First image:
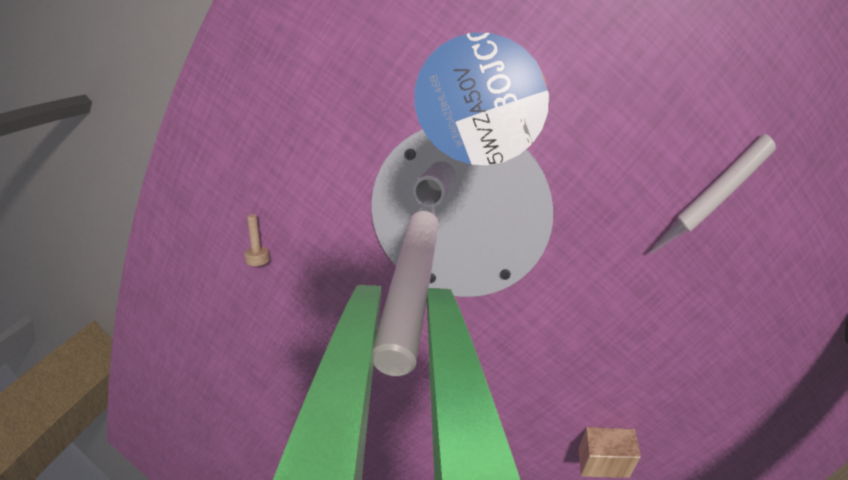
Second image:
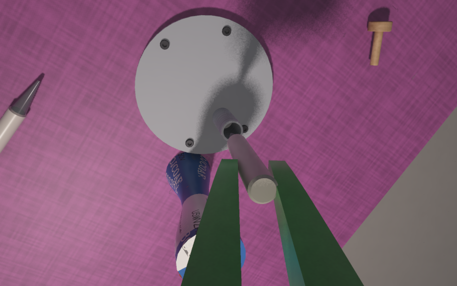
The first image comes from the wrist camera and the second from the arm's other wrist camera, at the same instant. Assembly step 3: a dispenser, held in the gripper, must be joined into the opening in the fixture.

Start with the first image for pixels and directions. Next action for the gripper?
Tilt the dispenser's back end 6° to the left and 7° toward the top of the picture, pivoting on its leading end. Move the dispenser 2.0 mm to the left. Then guide it straight in.
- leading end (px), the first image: (430, 196)
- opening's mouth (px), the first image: (428, 192)
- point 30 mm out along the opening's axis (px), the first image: (411, 214)
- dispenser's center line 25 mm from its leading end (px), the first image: (423, 224)
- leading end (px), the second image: (231, 134)
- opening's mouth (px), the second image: (232, 131)
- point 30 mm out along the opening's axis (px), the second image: (245, 148)
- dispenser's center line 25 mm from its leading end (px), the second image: (236, 143)
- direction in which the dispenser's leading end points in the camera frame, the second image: [-0.11, -0.23, 0.97]
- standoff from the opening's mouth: 5.8 mm
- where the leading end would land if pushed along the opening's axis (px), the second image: (229, 131)
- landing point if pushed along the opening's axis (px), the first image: (433, 192)
